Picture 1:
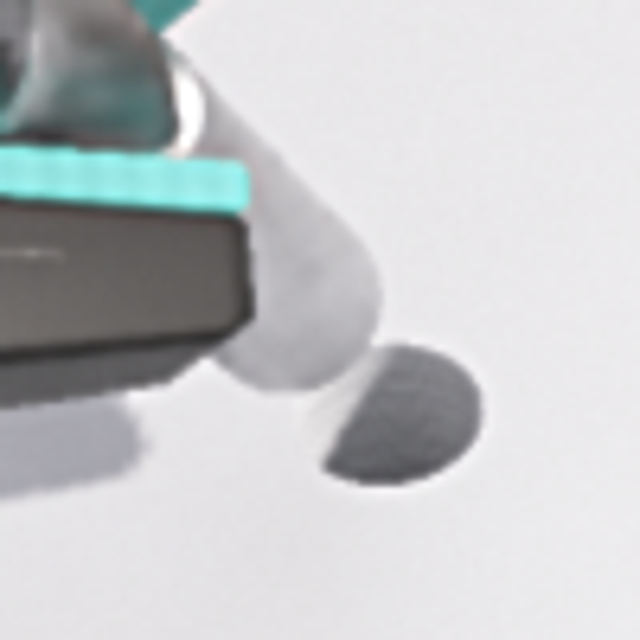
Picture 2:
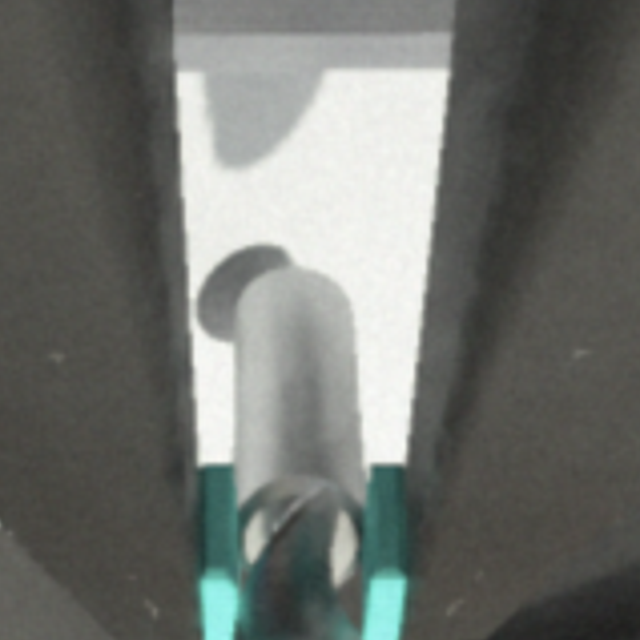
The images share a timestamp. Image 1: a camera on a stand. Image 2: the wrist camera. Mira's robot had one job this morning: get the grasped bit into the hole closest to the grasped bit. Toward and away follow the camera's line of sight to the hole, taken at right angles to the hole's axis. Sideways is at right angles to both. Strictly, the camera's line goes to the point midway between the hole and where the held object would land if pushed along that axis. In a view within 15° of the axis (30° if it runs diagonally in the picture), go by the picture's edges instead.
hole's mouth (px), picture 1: (389, 414)
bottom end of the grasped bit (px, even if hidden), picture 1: (295, 307)
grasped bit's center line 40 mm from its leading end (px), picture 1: (34, 51)
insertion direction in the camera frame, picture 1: [-0.01, 0.60, 0.80]
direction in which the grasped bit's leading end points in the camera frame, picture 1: [0.13, 0.17, 0.98]
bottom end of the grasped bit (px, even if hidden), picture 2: (294, 316)
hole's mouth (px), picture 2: (248, 294)
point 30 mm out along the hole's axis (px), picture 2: (436, 535)
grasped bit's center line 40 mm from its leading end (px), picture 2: (302, 613)
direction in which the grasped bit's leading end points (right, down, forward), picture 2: [0.00, -0.57, 0.82]
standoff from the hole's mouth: 8.0 mm
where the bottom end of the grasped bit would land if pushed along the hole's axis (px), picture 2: (247, 256)
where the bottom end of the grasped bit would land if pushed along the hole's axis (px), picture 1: (313, 423)
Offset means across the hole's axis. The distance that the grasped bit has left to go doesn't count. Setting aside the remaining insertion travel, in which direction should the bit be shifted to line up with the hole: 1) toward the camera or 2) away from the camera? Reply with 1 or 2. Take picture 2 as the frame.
2
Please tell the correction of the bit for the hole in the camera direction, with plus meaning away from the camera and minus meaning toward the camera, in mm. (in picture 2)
+3.1 mm
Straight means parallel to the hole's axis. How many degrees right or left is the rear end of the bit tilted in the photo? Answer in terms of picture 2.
16° left.
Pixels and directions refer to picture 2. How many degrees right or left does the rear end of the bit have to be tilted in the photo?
16° right.
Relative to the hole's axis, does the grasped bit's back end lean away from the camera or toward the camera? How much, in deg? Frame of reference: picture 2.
toward, 23 degrees
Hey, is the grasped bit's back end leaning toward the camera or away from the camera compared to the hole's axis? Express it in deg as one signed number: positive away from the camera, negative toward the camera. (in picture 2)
-23
